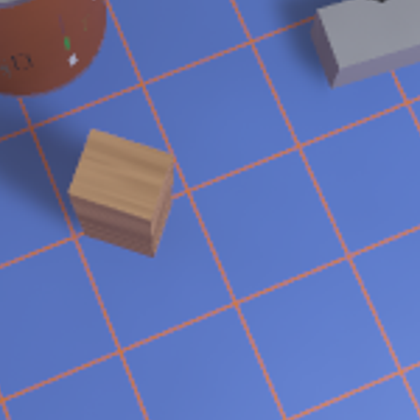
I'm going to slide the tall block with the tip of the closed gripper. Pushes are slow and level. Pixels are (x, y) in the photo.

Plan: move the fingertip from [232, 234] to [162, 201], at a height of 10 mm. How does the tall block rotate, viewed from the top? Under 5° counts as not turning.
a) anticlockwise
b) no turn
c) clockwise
a
